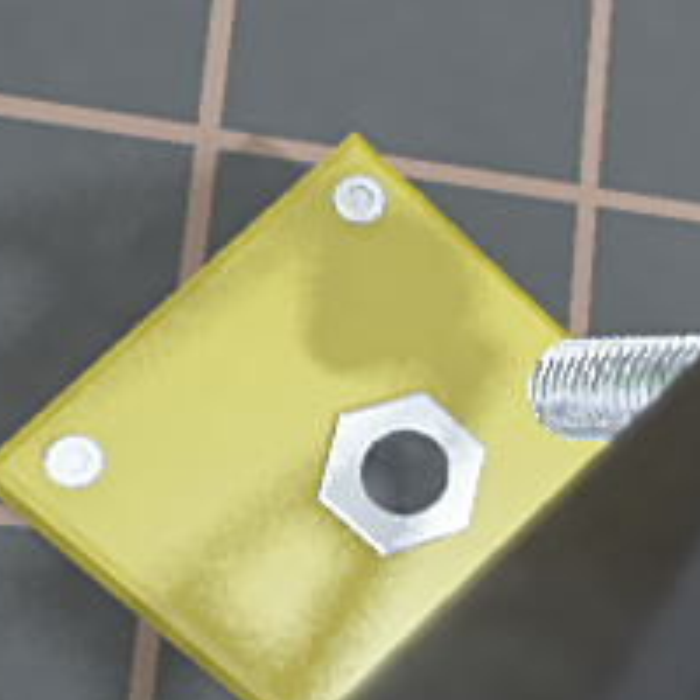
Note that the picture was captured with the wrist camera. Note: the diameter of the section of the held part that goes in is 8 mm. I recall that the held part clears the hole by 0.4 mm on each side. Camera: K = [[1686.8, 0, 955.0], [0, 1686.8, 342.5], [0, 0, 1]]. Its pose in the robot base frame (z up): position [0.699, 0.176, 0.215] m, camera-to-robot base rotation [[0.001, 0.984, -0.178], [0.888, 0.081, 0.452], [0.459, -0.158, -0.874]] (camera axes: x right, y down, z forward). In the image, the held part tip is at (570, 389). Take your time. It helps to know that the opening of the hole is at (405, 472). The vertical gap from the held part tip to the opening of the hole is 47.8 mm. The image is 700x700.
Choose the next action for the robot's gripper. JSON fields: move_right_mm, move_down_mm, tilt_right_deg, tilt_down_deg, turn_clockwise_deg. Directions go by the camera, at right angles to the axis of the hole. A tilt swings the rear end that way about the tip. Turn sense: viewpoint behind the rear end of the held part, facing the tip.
{"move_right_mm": -4.3, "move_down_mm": 2.3, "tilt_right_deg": -17, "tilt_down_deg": -7, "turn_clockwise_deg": 0}
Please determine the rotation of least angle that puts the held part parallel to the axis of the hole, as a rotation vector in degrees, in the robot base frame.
[17, -7, 0]
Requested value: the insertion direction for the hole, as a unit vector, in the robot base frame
[0.00, 0.00, -1.00]
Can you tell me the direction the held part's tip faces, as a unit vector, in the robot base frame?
[-0.12, -0.29, -0.95]
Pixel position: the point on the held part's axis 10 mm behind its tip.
(642, 390)
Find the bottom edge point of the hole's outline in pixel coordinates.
(403, 515)
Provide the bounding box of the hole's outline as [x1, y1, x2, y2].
[360, 429, 450, 515]
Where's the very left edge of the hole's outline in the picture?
(360, 470)
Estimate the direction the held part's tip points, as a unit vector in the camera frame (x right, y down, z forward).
[-0.69, 0.01, 0.72]
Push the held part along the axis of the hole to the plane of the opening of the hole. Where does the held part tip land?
(450, 451)
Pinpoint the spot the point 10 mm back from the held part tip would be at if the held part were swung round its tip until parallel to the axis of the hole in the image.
(606, 371)
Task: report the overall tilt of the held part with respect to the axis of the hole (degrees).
18.3°
